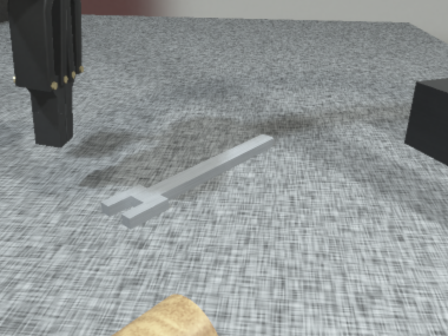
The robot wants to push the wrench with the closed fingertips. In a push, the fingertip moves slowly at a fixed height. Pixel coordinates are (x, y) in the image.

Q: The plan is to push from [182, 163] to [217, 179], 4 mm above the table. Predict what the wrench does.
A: It slides, and turns clockwise by about 25° (seen from above).
